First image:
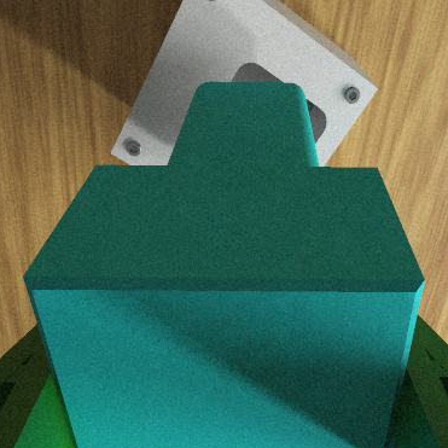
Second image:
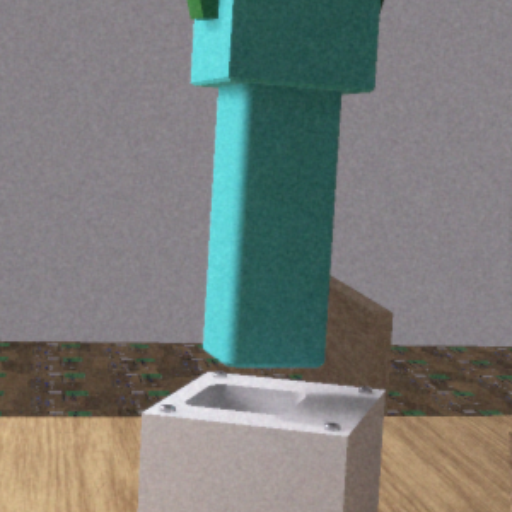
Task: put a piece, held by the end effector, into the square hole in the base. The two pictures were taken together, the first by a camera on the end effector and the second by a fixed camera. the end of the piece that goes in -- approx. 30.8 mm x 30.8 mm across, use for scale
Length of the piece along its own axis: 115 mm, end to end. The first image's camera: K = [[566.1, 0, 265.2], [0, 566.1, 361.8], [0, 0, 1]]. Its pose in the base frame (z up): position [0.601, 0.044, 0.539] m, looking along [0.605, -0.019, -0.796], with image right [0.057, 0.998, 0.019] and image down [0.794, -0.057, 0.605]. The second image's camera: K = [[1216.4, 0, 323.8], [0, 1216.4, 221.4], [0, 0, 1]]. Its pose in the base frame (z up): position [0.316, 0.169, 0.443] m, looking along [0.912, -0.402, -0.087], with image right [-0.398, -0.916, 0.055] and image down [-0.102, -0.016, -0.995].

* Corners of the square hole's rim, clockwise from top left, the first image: [245, 55], [333, 117], [276, 201], [193, 149]
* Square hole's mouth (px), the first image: [262, 134]
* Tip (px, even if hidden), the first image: [250, 139]
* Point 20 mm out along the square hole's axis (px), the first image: [263, 154]
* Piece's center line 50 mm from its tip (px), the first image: [245, 212]
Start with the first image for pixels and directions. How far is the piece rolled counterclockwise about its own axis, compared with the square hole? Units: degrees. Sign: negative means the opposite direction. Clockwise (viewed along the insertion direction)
+32
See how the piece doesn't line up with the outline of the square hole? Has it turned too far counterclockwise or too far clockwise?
counterclockwise
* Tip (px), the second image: [262, 359]
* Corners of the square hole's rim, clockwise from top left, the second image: [179, 404], [213, 382], [309, 393], [284, 416]
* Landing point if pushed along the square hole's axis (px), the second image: [260, 399]
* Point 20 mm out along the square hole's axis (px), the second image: [250, 332]
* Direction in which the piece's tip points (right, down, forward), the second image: [-0.06, 1.00, 0.05]
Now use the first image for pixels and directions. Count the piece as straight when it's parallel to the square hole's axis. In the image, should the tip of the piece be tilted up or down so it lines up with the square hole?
down
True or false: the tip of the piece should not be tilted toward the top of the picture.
True
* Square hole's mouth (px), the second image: [246, 398]
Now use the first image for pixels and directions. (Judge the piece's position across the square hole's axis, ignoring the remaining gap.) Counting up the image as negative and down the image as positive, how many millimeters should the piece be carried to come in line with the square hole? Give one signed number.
+2.0 mm
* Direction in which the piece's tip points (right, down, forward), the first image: [0.00, -0.63, 0.78]
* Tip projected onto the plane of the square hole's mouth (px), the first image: [250, 127]
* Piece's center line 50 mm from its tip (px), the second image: [272, 191]
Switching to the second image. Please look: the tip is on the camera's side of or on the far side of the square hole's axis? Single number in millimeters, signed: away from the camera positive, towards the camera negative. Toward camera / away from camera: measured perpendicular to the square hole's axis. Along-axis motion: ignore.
-0.8
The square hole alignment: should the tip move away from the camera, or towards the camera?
Away
